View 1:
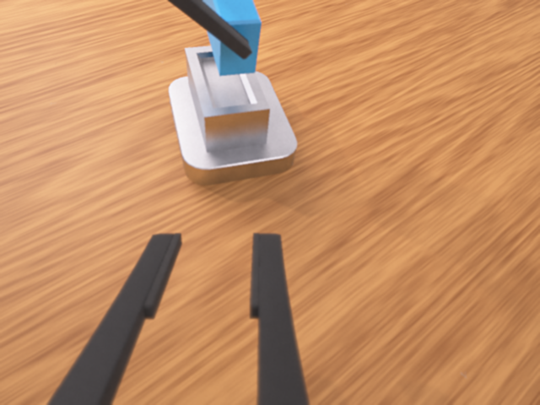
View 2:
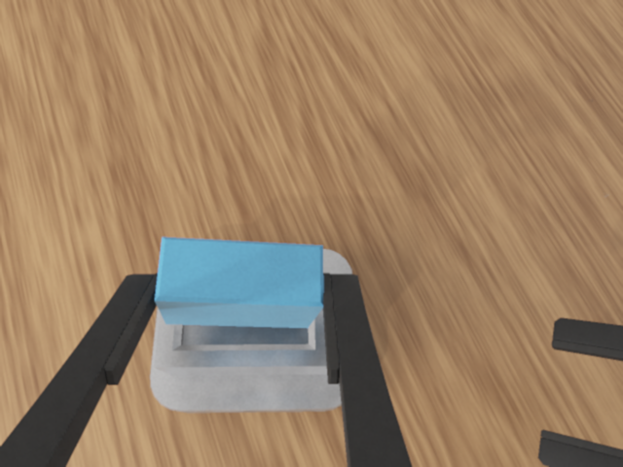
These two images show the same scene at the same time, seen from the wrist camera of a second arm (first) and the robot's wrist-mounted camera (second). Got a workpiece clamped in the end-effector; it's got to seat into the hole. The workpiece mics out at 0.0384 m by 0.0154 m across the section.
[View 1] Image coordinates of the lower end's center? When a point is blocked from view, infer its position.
(227, 45)
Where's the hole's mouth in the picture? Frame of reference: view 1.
(224, 76)
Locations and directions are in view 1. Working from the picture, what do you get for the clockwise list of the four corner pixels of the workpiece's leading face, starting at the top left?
(204, 19), (233, 17), (252, 73), (221, 76)
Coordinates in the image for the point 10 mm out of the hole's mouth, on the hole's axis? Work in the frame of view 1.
(224, 57)
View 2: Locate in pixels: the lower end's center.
(239, 299)
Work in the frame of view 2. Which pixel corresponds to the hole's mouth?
(245, 317)
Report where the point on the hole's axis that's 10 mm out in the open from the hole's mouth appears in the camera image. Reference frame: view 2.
(241, 309)
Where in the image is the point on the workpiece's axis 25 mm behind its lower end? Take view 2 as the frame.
(242, 271)
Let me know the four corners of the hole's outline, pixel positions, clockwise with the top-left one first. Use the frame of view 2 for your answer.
(183, 292), (308, 291), (308, 343), (179, 344)
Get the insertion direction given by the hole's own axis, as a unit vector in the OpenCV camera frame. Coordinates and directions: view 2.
[-0.02, 0.37, 0.93]
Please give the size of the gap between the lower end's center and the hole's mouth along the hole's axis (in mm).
16.2 mm
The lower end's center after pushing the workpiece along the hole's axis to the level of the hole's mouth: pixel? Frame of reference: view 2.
(245, 312)
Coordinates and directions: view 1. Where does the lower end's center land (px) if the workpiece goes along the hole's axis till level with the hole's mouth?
(227, 76)
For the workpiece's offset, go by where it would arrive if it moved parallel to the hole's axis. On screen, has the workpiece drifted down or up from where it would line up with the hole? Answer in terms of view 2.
Up
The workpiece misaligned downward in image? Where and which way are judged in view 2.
No
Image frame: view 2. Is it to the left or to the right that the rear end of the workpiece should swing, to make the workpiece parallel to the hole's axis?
Left
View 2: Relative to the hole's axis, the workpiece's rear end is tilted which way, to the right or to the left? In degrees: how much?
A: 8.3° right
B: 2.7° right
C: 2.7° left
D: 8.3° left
A
